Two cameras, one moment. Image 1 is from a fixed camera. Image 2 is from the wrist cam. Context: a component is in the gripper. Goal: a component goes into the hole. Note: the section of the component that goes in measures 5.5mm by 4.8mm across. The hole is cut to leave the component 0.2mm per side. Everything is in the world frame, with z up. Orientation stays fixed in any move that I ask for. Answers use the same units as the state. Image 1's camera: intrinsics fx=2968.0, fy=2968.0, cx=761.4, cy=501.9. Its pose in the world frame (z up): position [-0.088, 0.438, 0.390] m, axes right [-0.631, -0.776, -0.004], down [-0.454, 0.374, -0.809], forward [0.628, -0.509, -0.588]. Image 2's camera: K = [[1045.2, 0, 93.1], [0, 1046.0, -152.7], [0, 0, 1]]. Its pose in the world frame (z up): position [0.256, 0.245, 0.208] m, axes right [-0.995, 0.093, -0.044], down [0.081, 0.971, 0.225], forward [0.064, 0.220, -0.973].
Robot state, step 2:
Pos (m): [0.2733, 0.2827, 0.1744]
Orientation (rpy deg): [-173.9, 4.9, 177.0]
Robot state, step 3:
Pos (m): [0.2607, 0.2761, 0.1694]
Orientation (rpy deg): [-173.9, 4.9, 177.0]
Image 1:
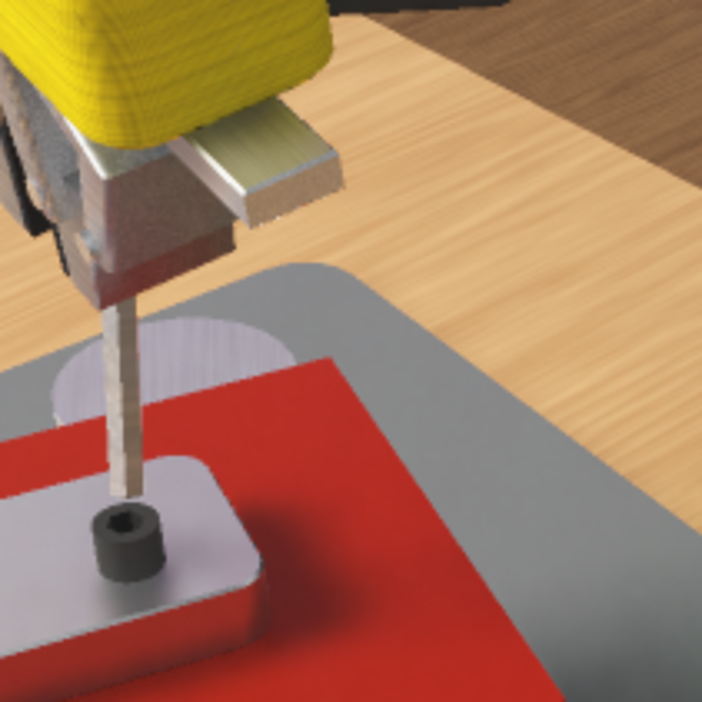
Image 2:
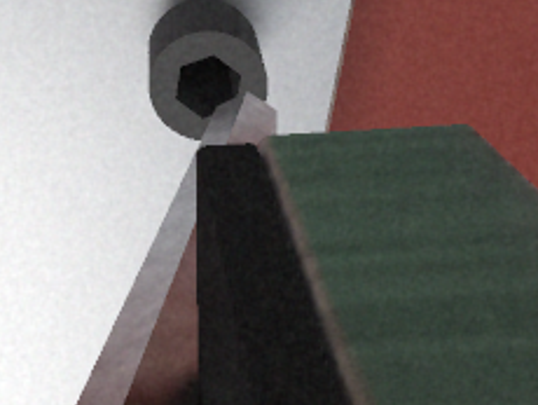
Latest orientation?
[-173.9, 4.9, 177.0]
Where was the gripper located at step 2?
[0.2733, 0.2827, 0.1744]
